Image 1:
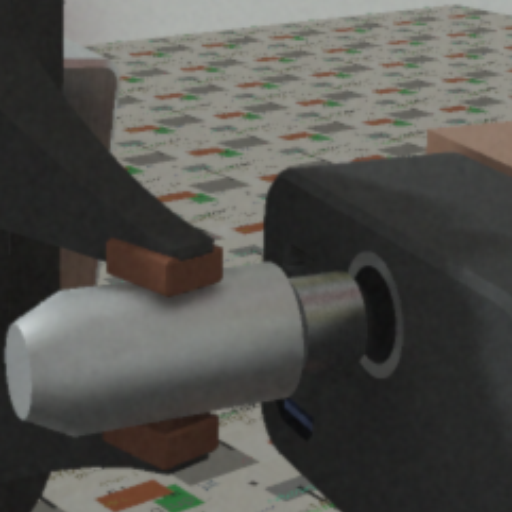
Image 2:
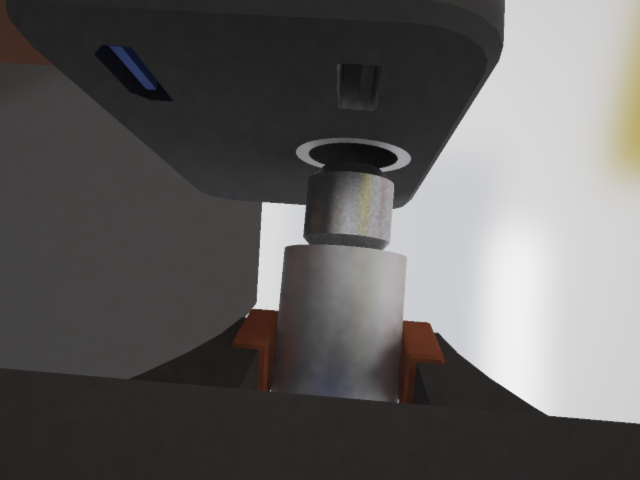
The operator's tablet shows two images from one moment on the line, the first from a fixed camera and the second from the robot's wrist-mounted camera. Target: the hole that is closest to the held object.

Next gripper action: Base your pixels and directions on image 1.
It's lined up and straight, so guide it straight in.
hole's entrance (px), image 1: (373, 314)
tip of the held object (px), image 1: (358, 316)
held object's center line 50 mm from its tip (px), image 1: (37, 368)
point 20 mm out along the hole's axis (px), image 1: (253, 332)
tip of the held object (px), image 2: (351, 170)
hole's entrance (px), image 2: (353, 156)
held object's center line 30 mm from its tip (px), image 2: (337, 352)
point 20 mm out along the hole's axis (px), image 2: (344, 275)
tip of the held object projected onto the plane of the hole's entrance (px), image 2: (353, 156)
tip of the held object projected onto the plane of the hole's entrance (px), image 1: (372, 313)
